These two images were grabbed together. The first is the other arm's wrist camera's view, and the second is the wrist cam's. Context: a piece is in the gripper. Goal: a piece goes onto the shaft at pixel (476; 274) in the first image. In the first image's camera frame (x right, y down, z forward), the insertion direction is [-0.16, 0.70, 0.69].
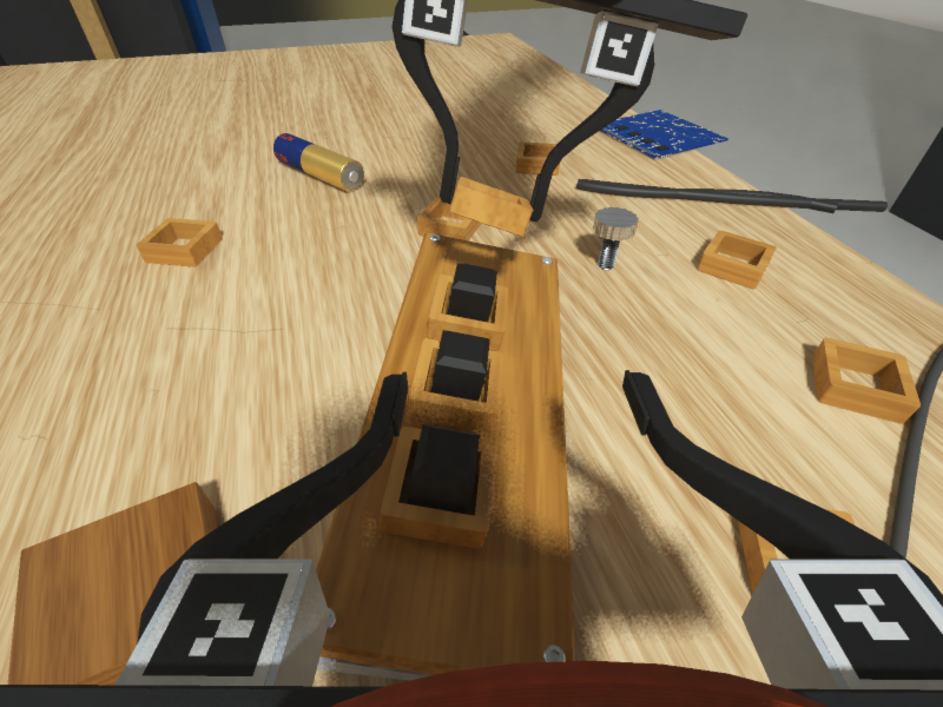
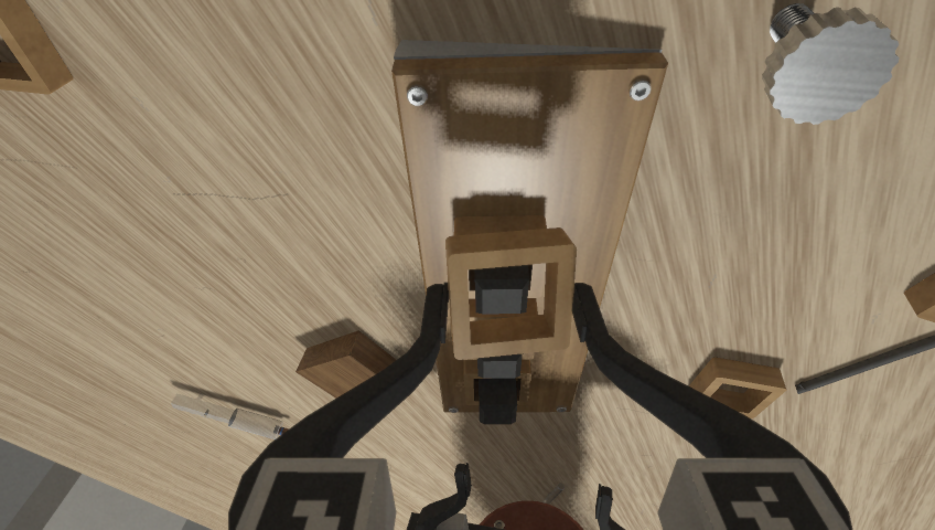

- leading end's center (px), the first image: (486, 218)
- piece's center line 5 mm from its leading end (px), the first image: (490, 204)
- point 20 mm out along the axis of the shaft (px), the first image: (486, 225)
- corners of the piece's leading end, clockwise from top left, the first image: (453, 200), (518, 223), (523, 237), (448, 212)
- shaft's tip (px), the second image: (501, 302)
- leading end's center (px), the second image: (505, 283)
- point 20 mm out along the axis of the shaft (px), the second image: (504, 363)
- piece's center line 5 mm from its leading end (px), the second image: (509, 294)
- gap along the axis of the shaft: 11.0 mm
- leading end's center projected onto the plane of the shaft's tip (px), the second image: (503, 250)
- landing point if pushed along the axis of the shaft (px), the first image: (481, 243)

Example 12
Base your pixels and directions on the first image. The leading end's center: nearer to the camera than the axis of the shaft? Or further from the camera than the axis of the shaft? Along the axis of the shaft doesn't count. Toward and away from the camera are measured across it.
further

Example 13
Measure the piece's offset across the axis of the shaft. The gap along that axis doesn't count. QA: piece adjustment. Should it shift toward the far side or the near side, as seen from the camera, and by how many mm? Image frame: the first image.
Near side, 20.7 mm

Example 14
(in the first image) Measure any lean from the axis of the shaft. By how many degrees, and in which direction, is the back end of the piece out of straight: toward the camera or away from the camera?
20°, away from the camera

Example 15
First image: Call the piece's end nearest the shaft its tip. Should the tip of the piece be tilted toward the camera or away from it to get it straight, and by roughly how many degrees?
Away from the camera, 20°

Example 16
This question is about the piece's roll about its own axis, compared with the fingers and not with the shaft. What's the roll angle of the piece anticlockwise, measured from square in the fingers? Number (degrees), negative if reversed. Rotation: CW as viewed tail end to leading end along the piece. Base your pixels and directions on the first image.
1

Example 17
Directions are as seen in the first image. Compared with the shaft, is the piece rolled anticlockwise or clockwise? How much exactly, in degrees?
clockwise, 1 deg

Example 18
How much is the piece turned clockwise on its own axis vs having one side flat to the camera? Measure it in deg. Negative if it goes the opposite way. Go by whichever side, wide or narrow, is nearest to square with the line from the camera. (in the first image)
-3

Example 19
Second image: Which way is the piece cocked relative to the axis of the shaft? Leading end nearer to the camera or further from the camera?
further

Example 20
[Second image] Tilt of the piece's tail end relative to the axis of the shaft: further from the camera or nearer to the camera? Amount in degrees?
nearer, 19 deg
